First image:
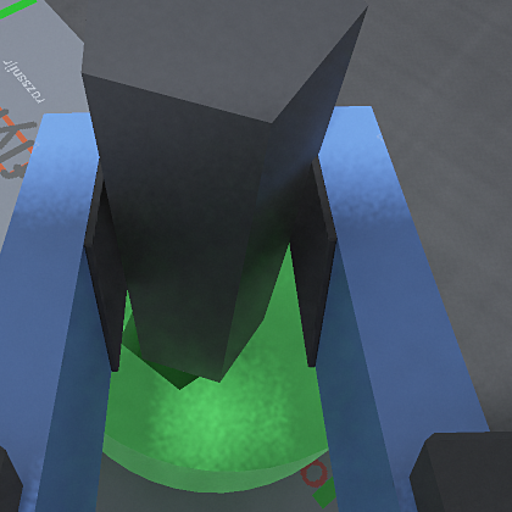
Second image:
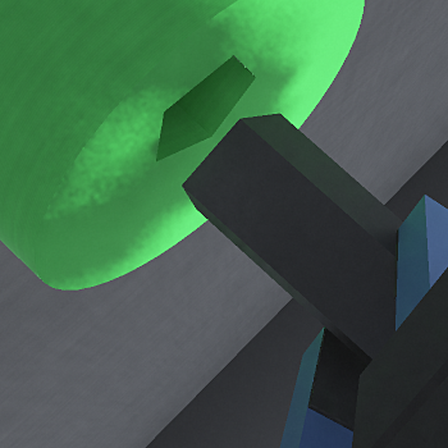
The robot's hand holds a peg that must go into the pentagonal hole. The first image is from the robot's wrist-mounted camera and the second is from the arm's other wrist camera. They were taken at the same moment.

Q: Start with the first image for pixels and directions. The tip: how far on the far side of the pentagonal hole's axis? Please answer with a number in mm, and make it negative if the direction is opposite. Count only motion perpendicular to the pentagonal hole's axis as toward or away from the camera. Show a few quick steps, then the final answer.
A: The first image: tip at (197, 319), pentagonal hole at (182, 325)
The second image: tip at (231, 158), pentagonal hole at (205, 109)
Let g be the gap along the axis, d the offset away from the first image's camera, and s the offset to the right in the first image
s ≈ 2.5 mm
In the first image it looks 1.1 mm out along the axis: 0.34 g + 0.94 d - 0.03 s = 1.1
In the second image it looks 8.2 mm out along the axis: 0.94 g + 0.34 d + 0.11 s = 8.2
Solving: g = 9.2 mm, d = -2.1 mm
Final answer: -2.1
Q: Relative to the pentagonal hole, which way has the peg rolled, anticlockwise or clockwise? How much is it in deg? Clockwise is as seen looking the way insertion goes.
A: anticlockwise, 21°
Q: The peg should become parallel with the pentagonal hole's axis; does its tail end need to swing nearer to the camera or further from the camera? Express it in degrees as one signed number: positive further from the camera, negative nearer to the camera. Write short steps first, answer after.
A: If it were straight, the peg would be seen about 21° from end-on
It's seen about 19° from end-on
Its tail end leans 21 - 19 = 2° nearer to the camera, so its tip points further from the camera
Final answer: +2
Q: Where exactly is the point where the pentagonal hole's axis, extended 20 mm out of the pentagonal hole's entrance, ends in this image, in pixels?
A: (186, 281)
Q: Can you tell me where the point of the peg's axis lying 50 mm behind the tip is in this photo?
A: (206, 151)
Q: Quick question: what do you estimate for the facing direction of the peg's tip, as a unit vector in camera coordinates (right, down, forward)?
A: [-0.03, 0.46, 0.89]
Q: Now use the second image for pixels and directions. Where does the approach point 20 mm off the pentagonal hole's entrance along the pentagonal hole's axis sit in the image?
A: (293, 191)
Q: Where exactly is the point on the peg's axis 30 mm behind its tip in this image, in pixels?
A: (368, 282)
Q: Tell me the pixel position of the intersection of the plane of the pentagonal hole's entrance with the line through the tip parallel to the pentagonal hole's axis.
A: (190, 120)
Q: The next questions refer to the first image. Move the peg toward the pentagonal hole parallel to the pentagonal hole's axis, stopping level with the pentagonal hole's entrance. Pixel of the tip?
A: (195, 337)
